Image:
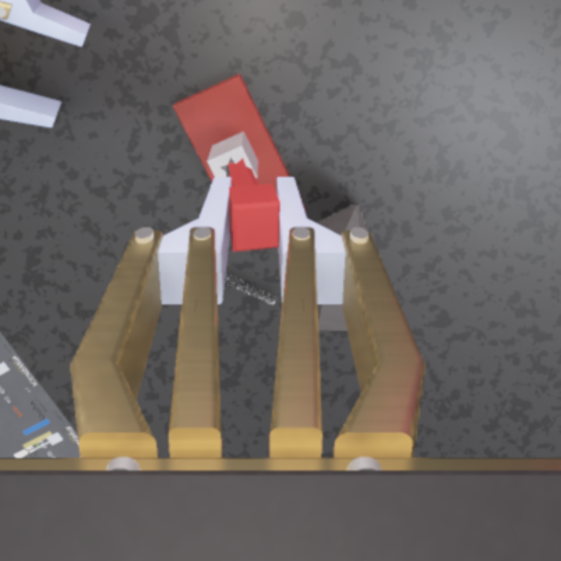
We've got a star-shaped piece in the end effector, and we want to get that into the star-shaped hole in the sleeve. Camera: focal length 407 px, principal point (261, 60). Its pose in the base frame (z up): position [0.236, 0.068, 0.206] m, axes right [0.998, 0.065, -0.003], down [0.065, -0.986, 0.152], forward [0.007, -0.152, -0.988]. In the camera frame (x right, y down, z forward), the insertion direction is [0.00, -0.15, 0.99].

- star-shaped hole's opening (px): (232, 169)
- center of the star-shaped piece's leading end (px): (238, 169)
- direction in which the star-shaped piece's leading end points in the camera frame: [-0.16, -0.08, 0.98]
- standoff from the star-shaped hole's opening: 20 mm
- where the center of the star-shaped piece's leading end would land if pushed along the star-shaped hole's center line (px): (241, 151)
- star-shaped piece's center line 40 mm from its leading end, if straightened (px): (231, 223)
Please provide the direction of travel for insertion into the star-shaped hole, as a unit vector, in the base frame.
[0.00, 0.00, -1.00]
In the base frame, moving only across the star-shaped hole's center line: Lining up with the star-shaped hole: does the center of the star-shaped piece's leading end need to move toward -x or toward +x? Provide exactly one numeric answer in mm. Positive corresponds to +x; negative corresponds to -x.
-4
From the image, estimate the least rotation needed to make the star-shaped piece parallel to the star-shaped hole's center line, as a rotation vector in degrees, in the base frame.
[5, -9, 0]
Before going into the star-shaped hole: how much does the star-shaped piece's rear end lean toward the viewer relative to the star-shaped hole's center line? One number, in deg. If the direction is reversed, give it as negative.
+6
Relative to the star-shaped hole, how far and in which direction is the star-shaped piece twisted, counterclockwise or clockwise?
It's twisted 25° clockwise.
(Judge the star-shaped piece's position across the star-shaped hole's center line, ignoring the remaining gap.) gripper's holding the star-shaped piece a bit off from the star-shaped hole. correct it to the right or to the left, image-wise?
to the left
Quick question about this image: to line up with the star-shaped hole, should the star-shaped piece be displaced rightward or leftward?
It should be displaced leftward.
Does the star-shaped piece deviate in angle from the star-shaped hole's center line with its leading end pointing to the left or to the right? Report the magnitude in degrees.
left, 9°
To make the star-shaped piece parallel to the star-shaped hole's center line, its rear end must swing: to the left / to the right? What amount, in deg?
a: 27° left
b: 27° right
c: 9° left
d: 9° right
c
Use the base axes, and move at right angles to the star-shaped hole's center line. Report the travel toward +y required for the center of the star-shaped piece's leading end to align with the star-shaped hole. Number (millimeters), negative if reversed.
-9
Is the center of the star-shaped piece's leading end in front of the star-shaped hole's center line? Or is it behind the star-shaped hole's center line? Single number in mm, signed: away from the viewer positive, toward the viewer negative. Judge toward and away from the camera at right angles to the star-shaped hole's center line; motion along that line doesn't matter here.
-9
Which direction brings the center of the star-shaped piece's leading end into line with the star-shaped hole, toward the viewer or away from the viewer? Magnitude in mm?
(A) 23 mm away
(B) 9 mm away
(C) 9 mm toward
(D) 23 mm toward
B
